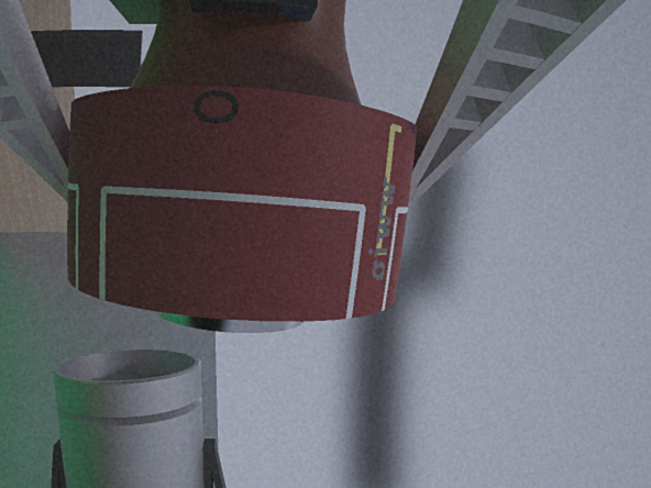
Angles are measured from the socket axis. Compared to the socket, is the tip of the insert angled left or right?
Left.

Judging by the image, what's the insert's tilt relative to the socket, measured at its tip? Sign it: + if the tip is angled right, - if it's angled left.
-4°

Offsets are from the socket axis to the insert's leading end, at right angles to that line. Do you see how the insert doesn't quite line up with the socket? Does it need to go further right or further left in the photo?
It needs to go further left.

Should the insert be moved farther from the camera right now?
Yes

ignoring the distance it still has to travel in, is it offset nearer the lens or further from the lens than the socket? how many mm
nearer the lens, 24 mm

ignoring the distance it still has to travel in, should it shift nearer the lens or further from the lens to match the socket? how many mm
further from the lens, 24 mm

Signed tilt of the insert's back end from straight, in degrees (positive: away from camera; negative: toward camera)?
-8°

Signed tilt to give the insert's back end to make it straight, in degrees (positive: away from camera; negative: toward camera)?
+8°
